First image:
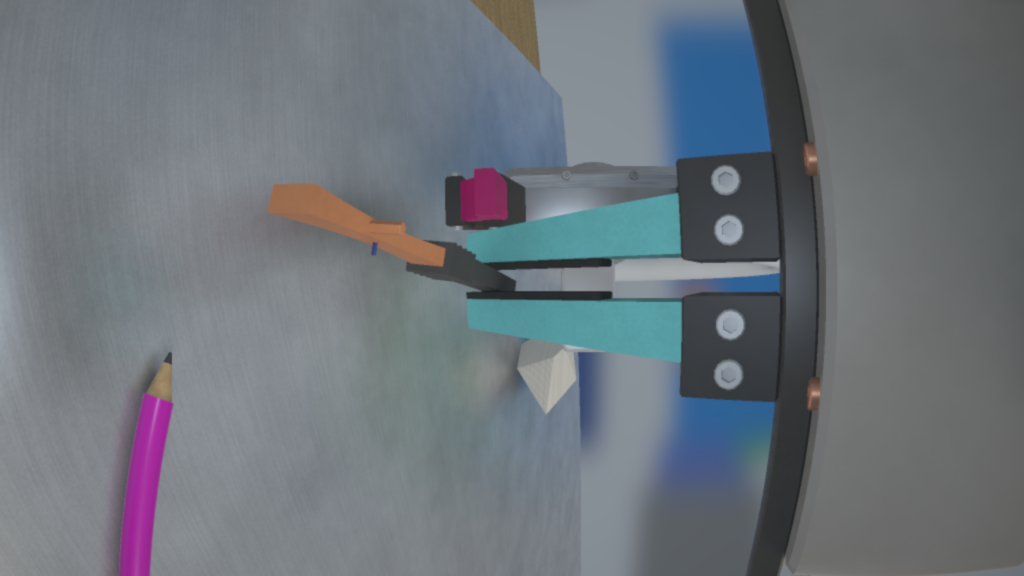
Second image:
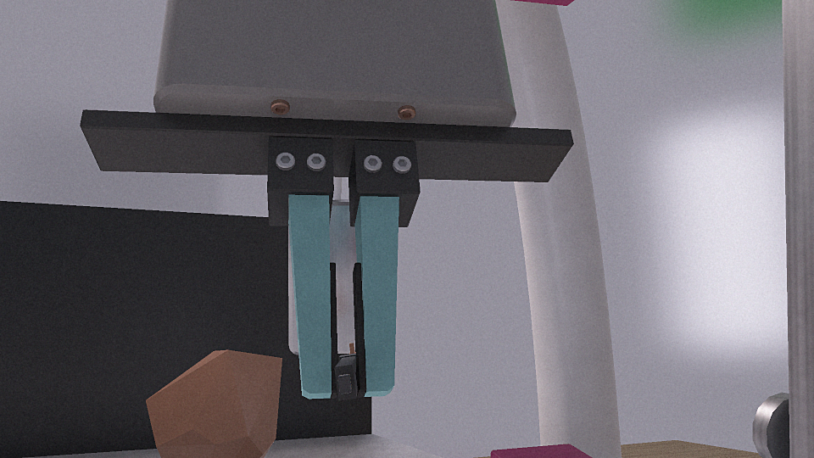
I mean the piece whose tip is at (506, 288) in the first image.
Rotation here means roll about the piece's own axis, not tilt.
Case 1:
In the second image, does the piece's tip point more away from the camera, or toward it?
toward
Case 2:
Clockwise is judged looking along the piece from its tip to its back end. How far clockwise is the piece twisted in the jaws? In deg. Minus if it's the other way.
-7
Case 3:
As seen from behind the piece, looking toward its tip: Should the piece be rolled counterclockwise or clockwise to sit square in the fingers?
counterclockwise
